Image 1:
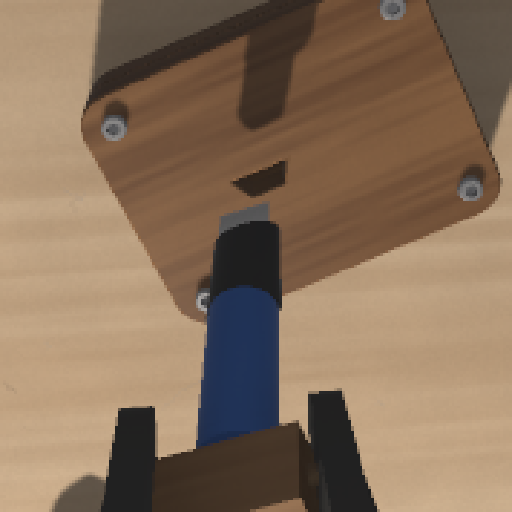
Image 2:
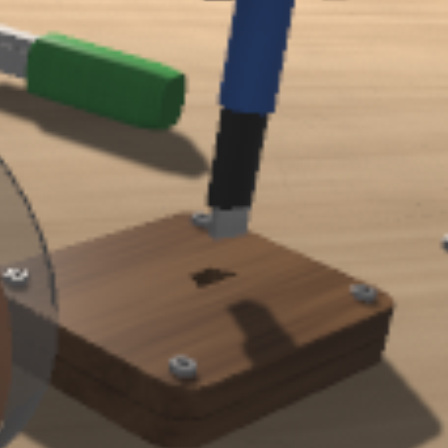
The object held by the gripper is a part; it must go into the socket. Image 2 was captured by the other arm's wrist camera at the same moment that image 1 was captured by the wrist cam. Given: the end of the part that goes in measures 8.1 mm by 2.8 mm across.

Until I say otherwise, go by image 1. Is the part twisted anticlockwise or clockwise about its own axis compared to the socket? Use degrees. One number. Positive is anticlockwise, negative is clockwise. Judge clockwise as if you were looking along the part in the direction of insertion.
-5
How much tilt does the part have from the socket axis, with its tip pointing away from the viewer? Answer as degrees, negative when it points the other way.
-5
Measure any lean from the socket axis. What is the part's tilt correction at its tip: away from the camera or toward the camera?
The tip needs 5° away from the camera.
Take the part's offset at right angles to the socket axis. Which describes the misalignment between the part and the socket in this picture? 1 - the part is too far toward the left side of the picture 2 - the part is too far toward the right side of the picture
1
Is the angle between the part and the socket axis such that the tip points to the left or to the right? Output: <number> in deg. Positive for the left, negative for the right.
-3
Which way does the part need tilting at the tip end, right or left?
Left
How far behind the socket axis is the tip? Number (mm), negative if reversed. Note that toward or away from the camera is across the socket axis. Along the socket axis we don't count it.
2.5
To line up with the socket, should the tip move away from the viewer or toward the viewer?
toward
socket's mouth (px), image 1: [264, 180]
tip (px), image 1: [247, 215]
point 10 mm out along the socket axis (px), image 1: [266, 212]
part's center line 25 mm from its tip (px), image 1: [242, 329]
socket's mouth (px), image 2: [210, 276]
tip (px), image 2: [223, 235]
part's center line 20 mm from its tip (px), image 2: [244, 119]
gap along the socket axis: 6.3 mm
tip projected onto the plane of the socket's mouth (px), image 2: [217, 268]
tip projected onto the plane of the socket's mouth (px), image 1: [247, 195]
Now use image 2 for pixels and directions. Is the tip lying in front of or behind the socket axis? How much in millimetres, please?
behind, 3.6 mm
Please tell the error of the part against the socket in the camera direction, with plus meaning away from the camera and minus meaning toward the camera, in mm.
+3.6 mm
